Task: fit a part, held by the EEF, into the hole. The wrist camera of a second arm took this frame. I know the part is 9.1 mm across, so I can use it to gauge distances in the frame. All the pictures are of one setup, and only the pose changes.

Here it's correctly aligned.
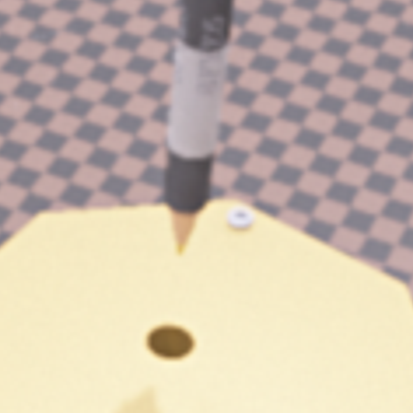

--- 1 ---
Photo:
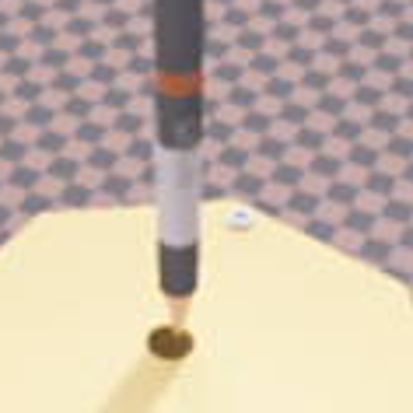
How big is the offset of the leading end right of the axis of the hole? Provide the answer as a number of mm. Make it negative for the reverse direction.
2

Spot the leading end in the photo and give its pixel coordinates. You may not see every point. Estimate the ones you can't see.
x=178, y=335

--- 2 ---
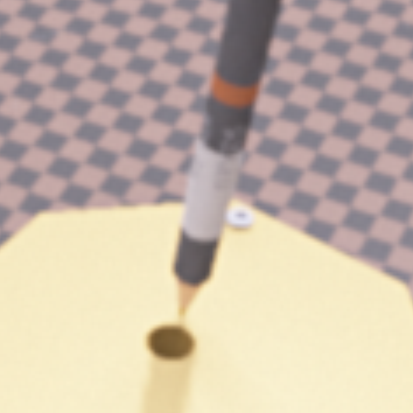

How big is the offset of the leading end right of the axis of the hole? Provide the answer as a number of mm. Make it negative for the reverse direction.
2

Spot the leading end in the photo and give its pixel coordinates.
x=181, y=315

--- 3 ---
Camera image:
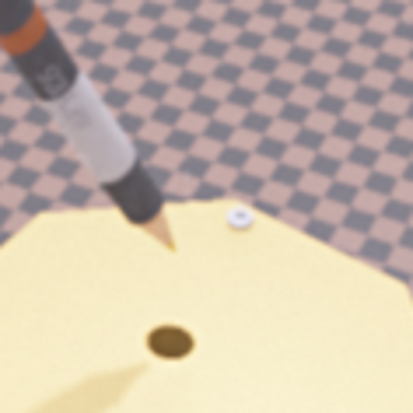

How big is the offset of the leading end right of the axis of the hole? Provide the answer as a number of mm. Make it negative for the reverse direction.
-1

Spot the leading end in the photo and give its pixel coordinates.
x=174, y=251

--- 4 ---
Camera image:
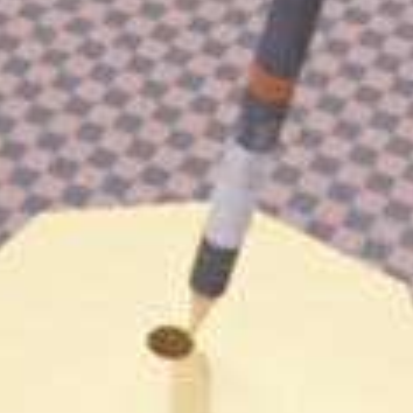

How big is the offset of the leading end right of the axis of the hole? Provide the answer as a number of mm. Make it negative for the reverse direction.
4

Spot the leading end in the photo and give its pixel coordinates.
x=191, y=335

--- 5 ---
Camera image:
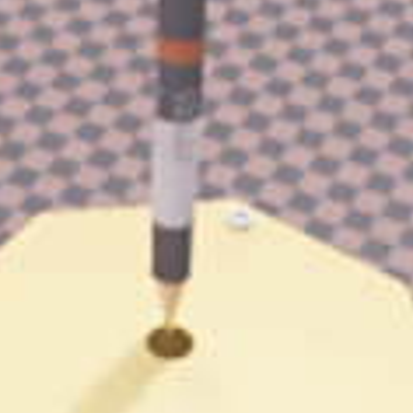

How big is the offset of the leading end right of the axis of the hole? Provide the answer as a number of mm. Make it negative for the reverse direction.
-1

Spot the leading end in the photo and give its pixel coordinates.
x=168, y=329

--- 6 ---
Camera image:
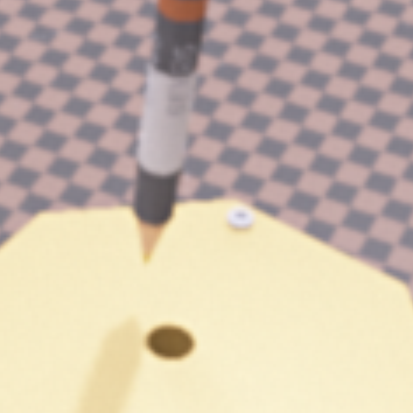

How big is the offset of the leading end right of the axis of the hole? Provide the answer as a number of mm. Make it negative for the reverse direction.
-7

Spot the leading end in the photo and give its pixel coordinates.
x=145, y=263

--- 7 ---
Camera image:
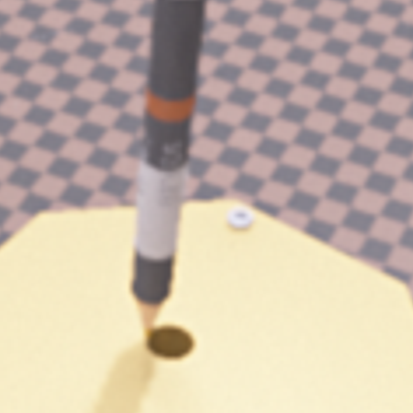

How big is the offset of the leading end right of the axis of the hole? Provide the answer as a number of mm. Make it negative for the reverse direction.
-5

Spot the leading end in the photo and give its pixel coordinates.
x=146, y=336
